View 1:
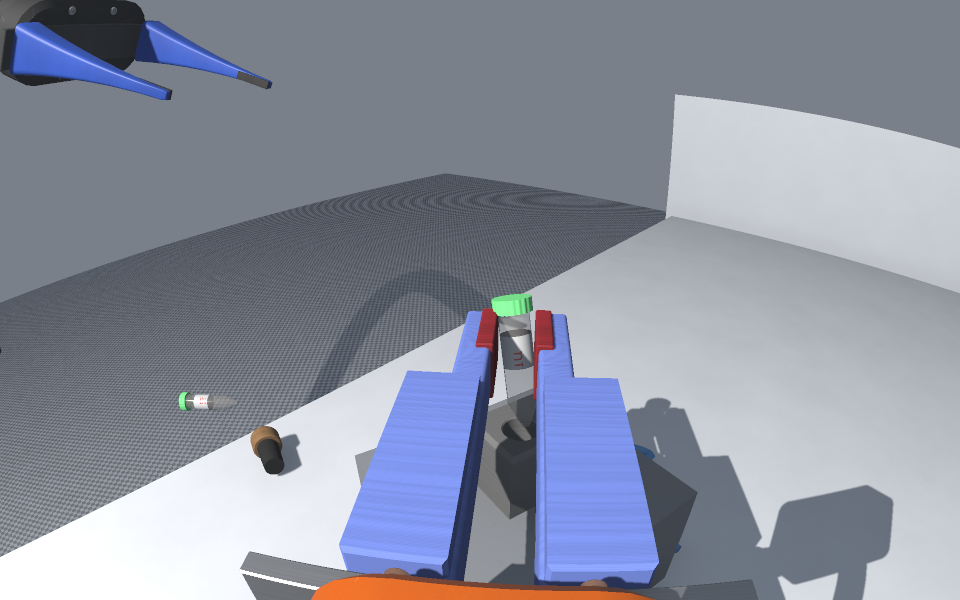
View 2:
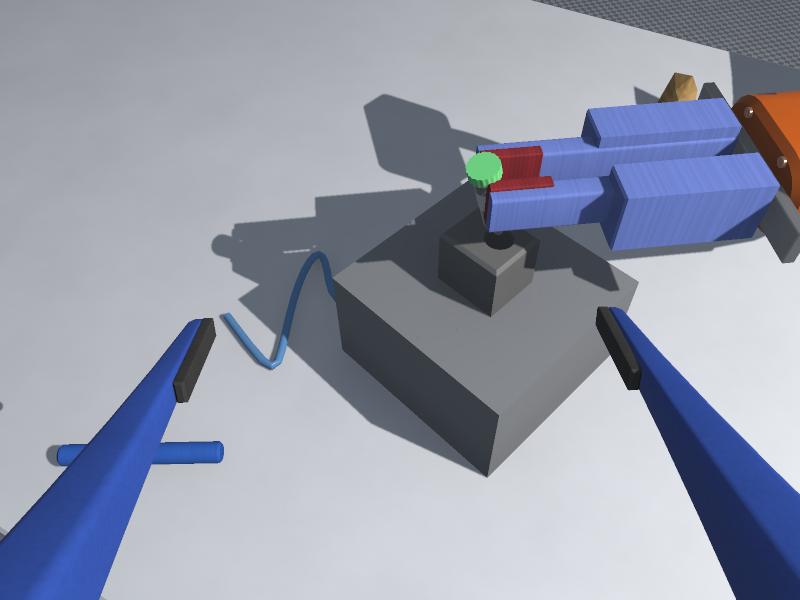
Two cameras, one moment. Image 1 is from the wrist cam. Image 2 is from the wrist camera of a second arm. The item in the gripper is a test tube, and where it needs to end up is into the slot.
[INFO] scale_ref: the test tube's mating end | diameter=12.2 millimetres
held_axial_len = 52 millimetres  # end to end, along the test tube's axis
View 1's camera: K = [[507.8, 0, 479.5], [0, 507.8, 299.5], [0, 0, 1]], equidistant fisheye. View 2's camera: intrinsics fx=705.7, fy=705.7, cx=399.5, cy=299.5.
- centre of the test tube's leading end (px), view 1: (525, 425)
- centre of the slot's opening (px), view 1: (520, 428)
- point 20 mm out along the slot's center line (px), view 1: (522, 387)
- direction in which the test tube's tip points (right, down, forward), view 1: [0.12, 0.98, 0.15]
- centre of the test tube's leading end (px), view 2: (499, 232)
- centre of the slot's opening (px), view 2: (499, 237)
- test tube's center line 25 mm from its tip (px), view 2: (492, 202)
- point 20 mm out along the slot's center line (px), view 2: (503, 208)
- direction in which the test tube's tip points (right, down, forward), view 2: [0.25, 0.46, 0.85]
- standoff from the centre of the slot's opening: 1.7 mm
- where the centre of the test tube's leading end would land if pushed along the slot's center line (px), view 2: (498, 234)
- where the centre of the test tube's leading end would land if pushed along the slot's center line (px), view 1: (525, 428)

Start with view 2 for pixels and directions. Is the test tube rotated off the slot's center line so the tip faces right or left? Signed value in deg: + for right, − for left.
11

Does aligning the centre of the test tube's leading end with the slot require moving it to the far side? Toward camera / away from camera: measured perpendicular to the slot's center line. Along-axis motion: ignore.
no

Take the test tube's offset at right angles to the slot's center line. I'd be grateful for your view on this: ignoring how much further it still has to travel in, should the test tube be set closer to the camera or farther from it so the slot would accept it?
closer

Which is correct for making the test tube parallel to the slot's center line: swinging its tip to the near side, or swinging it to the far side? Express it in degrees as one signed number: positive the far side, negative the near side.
-12

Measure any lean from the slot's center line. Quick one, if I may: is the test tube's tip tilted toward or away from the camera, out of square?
Away

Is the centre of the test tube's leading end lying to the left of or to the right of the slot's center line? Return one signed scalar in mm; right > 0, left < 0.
-0.4

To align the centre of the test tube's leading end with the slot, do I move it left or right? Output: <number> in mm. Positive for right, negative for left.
0.4
